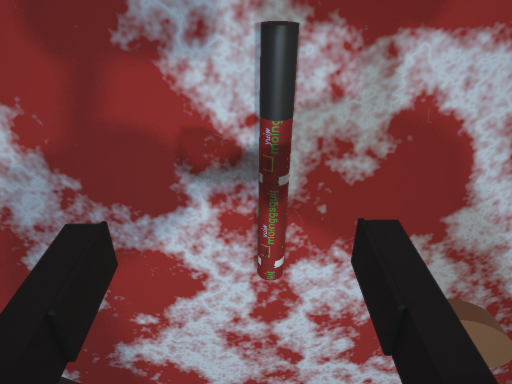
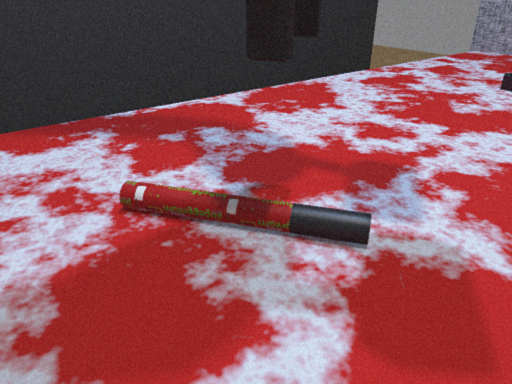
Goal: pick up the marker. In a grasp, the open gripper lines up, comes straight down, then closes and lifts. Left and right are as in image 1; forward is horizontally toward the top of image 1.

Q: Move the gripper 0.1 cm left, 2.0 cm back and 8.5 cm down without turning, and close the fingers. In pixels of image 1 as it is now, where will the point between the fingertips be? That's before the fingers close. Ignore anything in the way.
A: [239, 167]

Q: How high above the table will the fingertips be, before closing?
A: 0.8 cm

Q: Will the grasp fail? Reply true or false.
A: false

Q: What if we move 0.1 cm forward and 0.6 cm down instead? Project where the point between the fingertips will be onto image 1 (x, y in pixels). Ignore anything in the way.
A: [234, 227]

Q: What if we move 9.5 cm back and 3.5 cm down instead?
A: [242, 345]

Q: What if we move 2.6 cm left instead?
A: [144, 242]

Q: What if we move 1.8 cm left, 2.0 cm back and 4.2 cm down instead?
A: [195, 214]

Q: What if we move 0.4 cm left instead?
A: [219, 241]

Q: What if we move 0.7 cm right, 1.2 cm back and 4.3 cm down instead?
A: [256, 197]

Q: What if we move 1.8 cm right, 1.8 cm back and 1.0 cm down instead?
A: [289, 264]

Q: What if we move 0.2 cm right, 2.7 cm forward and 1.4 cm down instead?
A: [238, 134]
